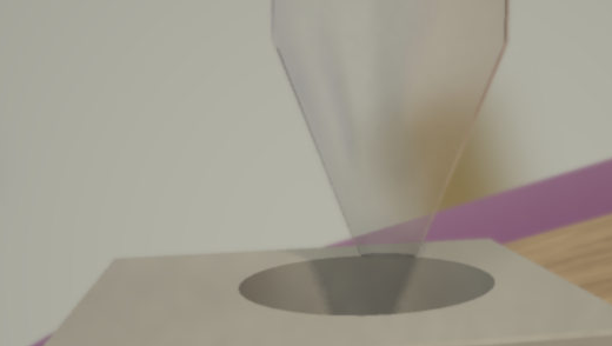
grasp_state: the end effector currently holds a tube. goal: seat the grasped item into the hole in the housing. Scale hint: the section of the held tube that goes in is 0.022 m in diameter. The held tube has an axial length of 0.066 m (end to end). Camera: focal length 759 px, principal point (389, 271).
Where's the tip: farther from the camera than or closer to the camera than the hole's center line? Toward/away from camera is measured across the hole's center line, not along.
closer

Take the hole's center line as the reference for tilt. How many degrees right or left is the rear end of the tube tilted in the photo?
2° right.

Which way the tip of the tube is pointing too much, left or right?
It points too much to the left.

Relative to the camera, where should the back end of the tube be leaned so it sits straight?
Toward the camera
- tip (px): (387, 255)
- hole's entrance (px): (367, 280)
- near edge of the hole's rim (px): (365, 315)
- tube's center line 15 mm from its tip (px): (389, 97)
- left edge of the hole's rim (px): (240, 283)
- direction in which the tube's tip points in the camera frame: [-0.01, 0.99, 0.13]
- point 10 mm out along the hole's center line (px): (364, 179)
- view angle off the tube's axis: 84°
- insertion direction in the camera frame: [0.02, 0.98, 0.22]
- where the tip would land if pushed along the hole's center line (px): (388, 283)
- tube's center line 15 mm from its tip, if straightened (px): (384, 96)
